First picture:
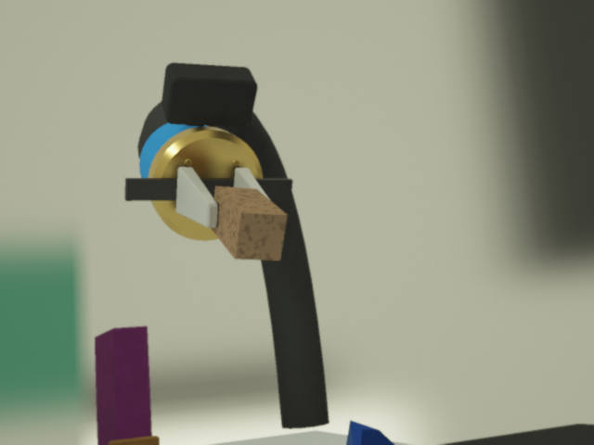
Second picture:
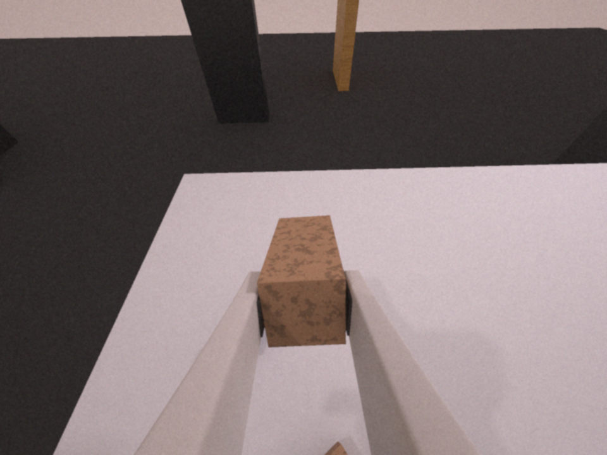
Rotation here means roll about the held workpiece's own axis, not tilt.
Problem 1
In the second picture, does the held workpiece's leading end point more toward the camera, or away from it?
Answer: Away
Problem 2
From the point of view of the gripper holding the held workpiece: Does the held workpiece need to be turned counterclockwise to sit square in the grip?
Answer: No
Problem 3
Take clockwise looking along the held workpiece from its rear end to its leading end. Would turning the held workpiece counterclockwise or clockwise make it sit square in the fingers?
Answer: Clockwise
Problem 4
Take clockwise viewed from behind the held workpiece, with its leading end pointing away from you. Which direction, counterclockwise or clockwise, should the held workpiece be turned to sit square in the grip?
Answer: Clockwise
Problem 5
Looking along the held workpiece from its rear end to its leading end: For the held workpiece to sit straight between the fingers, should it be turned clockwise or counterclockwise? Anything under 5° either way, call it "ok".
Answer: ok
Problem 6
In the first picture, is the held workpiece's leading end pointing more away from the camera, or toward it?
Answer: Toward
